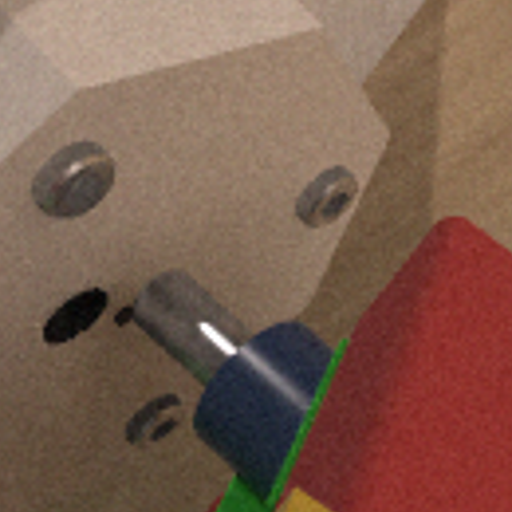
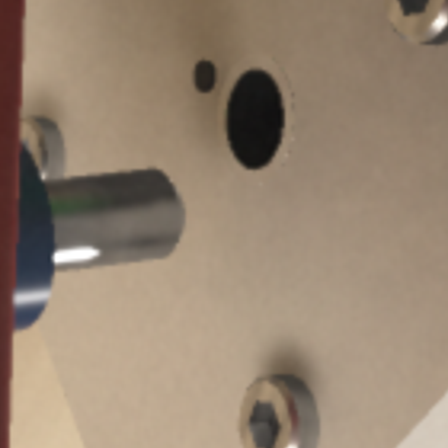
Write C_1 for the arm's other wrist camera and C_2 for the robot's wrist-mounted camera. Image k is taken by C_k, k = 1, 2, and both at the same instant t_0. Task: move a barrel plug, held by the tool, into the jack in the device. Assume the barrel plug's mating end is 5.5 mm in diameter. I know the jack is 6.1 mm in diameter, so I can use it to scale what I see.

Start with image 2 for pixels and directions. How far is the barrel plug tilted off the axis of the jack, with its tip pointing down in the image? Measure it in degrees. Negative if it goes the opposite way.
-5.7
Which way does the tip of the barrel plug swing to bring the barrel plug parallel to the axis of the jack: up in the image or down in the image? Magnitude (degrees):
Down, 5.7°
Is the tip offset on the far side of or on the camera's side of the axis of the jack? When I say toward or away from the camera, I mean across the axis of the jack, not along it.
Far side
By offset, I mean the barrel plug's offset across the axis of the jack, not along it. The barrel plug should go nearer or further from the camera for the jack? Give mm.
Nearer, 3 mm.
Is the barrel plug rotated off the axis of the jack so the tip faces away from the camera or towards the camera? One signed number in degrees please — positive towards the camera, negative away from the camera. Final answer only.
+1.7
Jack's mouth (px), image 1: [75, 316]
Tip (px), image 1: [154, 292]
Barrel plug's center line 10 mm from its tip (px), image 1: [244, 373]
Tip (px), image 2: [168, 212]
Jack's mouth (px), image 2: [255, 119]
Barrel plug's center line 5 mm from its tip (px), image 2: [96, 220]
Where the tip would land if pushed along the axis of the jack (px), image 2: [224, 212]
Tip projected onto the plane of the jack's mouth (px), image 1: [119, 255]
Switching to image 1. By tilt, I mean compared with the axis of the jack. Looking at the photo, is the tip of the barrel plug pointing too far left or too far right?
It's pointing too far left.
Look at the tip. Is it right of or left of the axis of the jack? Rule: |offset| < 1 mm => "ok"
Right
